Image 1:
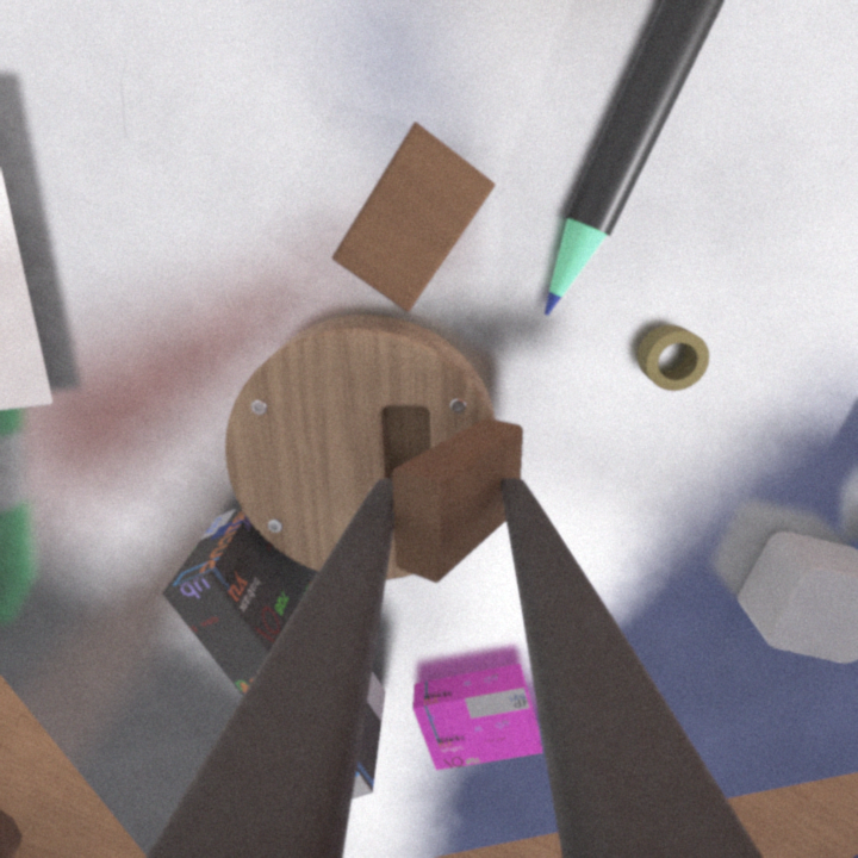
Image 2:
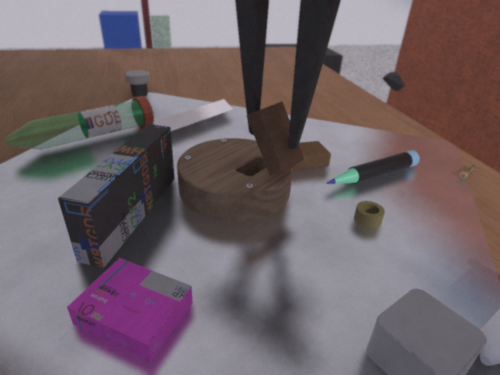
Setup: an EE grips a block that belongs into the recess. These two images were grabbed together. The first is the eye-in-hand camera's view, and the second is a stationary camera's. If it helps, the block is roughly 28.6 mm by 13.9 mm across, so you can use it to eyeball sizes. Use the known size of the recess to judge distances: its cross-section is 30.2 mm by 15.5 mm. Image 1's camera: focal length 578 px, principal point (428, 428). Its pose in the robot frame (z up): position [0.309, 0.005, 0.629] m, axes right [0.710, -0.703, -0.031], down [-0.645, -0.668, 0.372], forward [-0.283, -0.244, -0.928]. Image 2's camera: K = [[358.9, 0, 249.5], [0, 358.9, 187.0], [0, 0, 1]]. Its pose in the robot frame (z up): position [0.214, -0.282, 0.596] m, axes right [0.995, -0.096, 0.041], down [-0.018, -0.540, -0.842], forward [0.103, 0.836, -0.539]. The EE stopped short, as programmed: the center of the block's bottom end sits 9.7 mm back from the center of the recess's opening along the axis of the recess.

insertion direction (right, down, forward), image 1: [0.03, -0.37, 0.93]
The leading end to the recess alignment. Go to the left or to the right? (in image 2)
left
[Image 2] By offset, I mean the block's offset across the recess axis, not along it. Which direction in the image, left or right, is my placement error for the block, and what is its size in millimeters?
Right, 24.6 mm
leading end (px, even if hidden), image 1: (501, 464)
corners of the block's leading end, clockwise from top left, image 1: (483, 417), (523, 425), (518, 511), (481, 500)
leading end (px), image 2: (287, 167)
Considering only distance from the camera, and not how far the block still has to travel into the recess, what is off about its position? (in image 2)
It is too close to the camera
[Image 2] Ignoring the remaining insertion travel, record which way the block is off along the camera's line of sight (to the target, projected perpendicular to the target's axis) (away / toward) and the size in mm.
Toward, 16.3 mm
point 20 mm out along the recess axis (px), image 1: (402, 479)
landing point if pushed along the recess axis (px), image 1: (498, 451)
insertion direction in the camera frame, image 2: [-0.04, 0.84, 0.54]
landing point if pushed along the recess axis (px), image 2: (286, 178)
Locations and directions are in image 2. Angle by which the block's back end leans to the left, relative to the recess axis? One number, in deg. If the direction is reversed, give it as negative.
26
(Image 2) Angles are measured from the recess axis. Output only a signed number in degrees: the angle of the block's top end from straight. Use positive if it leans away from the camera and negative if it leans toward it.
21
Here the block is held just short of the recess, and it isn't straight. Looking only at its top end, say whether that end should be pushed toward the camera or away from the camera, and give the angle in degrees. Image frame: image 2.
Toward the camera, 21°
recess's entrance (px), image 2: (254, 165)
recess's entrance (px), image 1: (406, 451)
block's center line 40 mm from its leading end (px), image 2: (267, 114)
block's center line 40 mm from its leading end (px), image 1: (426, 519)
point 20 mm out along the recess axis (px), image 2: (255, 142)
